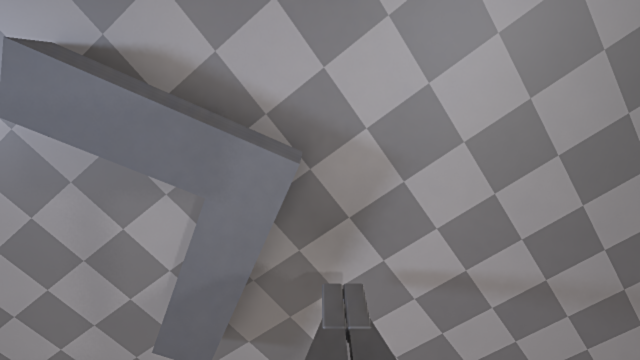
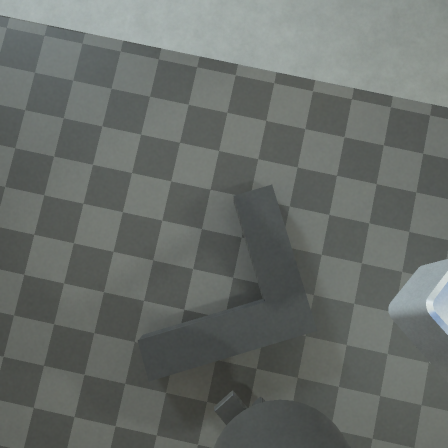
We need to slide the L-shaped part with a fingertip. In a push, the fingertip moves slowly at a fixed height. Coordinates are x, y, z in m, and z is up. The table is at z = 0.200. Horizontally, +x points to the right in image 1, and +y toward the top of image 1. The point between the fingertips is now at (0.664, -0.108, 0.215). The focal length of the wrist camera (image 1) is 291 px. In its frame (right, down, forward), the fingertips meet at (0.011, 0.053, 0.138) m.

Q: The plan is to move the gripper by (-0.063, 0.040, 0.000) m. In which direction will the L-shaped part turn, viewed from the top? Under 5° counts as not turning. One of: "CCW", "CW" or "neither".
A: neither
